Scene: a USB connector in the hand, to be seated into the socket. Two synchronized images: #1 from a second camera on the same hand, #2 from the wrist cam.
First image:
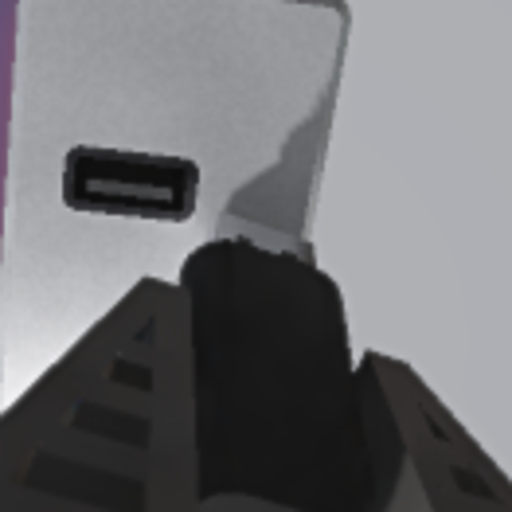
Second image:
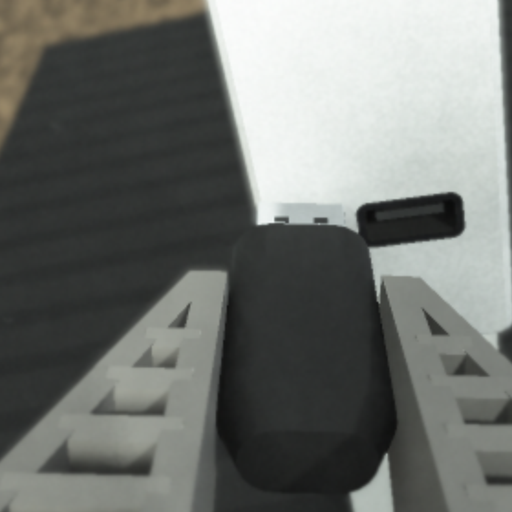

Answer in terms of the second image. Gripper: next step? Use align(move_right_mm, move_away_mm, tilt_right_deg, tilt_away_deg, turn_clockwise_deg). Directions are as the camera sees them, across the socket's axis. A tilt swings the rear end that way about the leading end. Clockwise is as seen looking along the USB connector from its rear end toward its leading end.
align(15.6, 2.6, -3, 6, -12)

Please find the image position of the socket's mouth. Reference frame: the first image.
(130, 184)

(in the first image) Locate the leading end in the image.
(259, 242)

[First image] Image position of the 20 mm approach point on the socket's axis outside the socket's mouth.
(128, 247)

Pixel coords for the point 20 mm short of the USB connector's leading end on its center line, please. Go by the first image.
(261, 329)

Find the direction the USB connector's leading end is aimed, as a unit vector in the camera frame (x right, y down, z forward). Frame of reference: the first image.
[0.01, -0.50, 0.86]

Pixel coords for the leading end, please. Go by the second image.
(299, 216)

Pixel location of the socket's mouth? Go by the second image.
(410, 220)

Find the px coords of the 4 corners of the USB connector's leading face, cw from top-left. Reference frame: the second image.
(257, 201), (343, 203), (341, 232), (256, 230)

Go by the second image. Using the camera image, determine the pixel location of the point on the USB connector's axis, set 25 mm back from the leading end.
(302, 309)

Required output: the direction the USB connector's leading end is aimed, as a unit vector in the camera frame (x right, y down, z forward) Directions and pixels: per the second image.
[0.01, -0.50, 0.86]

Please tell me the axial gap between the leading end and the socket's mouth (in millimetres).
2.2 mm

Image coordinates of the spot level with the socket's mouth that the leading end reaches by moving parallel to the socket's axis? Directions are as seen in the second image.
(300, 208)

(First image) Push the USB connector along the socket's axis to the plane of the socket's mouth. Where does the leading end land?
(257, 236)
